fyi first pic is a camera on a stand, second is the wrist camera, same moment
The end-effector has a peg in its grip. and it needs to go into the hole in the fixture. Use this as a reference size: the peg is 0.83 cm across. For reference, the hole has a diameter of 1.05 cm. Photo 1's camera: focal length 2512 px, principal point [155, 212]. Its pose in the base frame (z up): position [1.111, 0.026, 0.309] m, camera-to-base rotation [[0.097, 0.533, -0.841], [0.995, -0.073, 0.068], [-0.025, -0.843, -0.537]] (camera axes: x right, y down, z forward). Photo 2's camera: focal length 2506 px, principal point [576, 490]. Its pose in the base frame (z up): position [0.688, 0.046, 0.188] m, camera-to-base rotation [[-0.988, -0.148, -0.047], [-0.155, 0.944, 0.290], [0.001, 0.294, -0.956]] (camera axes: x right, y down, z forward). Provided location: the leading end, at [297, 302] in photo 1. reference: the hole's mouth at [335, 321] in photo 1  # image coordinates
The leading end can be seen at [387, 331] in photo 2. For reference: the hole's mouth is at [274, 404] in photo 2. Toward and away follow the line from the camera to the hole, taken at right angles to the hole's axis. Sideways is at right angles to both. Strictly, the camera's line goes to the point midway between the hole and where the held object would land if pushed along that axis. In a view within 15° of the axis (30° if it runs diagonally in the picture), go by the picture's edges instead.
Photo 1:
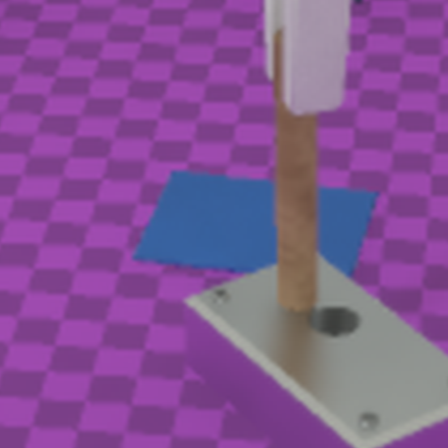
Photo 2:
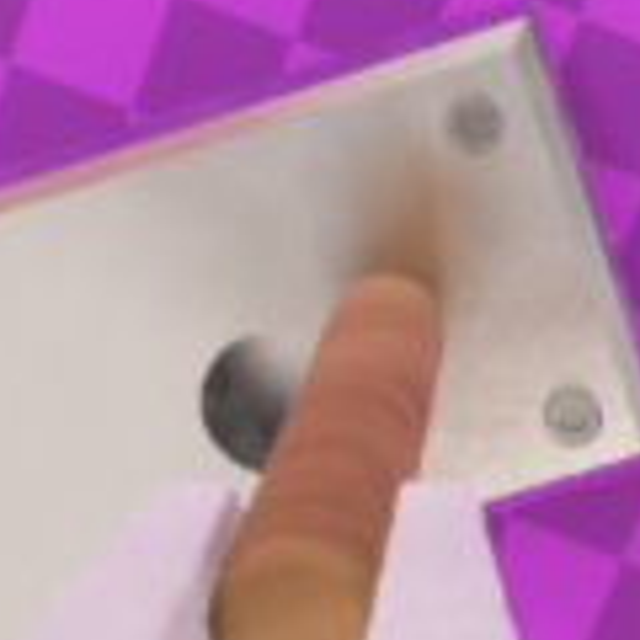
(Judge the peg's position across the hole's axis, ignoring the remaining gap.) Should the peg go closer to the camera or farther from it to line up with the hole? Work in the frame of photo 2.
Farther
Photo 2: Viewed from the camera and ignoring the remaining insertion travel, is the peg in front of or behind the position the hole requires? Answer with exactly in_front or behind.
in_front
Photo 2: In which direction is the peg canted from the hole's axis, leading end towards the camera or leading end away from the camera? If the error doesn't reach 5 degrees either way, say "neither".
neither
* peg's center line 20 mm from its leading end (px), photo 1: [296, 219]
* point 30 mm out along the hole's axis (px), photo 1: [337, 194]
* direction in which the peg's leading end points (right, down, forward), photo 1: [0.04, 0.84, 0.54]
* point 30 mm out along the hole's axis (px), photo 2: [215, 537]
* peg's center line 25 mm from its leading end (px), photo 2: [359, 422]
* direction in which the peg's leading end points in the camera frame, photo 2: [0.00, -0.28, 0.96]
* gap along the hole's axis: 0.2 mm
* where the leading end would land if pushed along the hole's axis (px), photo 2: [388, 330]
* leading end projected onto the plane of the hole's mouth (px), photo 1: [297, 303]
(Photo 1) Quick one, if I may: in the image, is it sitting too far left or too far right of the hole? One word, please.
left
